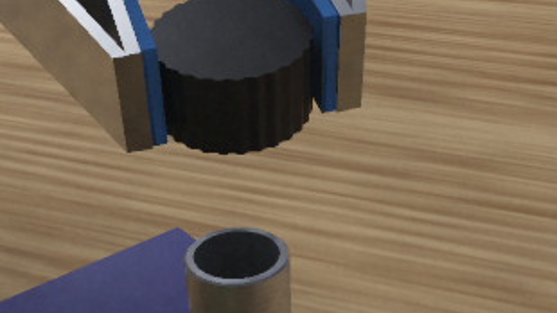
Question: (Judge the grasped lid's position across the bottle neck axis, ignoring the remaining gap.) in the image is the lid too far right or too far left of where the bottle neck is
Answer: too far right

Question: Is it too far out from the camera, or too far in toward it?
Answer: Too far out from the camera, 0.8 mm.

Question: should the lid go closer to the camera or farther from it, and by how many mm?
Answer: closer to the camera, 0.8 mm

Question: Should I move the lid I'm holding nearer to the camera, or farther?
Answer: I should move it nearer.

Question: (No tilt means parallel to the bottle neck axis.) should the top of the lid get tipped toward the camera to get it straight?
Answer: no
